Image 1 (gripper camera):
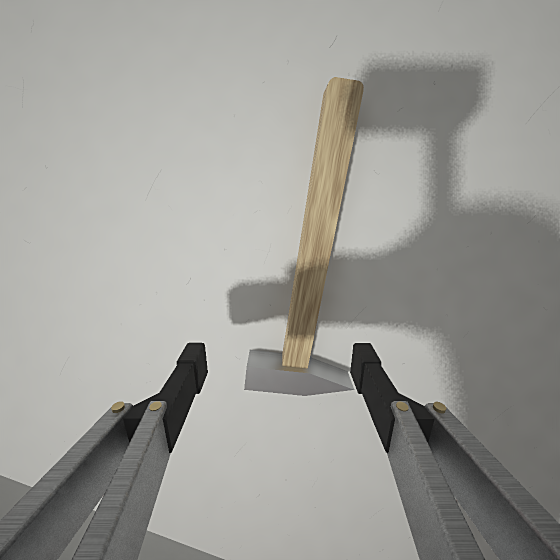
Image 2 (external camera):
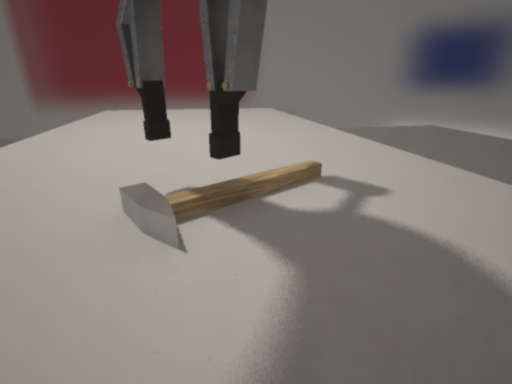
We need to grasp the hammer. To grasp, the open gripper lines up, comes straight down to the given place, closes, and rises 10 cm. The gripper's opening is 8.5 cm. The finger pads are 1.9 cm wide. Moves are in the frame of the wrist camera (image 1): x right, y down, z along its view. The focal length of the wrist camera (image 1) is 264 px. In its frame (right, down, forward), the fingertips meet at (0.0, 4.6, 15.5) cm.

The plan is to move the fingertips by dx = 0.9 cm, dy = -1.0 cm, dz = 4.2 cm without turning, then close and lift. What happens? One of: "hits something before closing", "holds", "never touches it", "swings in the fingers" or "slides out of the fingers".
holds

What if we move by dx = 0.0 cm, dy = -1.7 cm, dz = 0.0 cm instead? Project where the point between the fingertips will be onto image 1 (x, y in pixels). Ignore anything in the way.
(279, 330)

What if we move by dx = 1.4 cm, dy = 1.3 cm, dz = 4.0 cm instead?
(298, 359)

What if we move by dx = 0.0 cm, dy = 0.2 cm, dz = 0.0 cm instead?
(279, 361)

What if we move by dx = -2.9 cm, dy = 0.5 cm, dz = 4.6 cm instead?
(240, 346)

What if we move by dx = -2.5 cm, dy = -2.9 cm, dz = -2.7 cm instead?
(227, 315)

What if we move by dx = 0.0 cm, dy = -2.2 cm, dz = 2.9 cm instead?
(279, 313)
